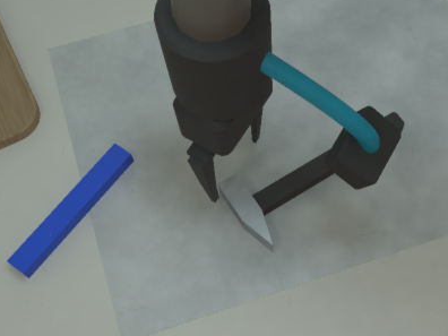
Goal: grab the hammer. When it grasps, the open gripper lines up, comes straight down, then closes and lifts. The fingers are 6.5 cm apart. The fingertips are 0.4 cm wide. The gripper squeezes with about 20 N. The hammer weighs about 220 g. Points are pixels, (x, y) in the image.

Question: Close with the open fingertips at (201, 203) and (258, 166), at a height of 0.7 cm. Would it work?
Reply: Yes.
